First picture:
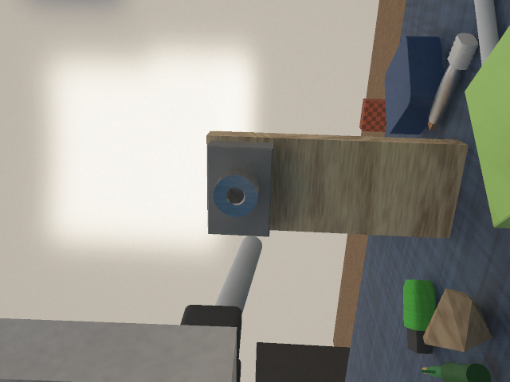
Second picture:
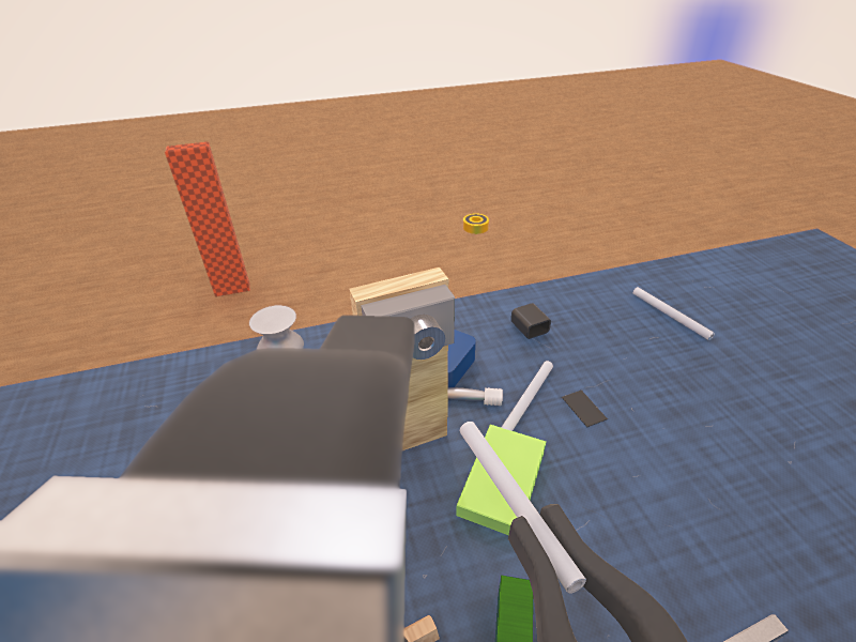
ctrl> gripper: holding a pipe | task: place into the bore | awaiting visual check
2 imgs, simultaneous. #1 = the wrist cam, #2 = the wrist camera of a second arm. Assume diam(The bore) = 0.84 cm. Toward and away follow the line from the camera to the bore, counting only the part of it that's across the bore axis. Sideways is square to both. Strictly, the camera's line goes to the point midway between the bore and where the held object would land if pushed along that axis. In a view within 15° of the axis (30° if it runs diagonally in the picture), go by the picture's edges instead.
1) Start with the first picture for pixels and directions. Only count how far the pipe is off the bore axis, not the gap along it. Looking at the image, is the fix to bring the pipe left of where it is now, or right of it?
The fix is to bring it left.
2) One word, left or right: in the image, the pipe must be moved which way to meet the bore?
left
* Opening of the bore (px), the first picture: [235, 196]
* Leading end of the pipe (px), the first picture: [251, 245]
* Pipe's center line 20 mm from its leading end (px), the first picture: [242, 270]
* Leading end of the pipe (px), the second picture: [467, 428]
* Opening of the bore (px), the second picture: [426, 343]
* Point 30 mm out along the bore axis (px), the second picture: [448, 379]
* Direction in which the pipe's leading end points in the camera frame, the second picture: [-0.39, -0.49, 0.78]
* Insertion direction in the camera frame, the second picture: [-0.38, -0.58, 0.73]
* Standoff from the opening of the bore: 0.053 m
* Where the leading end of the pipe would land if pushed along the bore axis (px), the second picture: [426, 359]
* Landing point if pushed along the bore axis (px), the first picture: [257, 197]
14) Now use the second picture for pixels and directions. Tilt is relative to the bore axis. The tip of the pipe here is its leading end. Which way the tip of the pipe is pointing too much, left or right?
It points too much to the left.
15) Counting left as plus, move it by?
-4 mm
